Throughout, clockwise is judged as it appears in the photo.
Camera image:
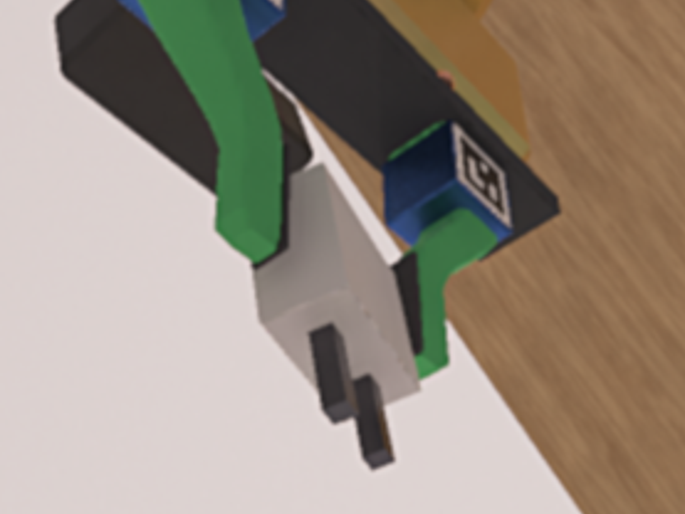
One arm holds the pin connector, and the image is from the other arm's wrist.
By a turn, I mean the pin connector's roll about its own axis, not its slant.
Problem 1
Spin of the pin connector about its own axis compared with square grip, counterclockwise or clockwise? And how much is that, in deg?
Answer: Clockwise, 17°
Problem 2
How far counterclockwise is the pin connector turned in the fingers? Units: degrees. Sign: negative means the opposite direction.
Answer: -17
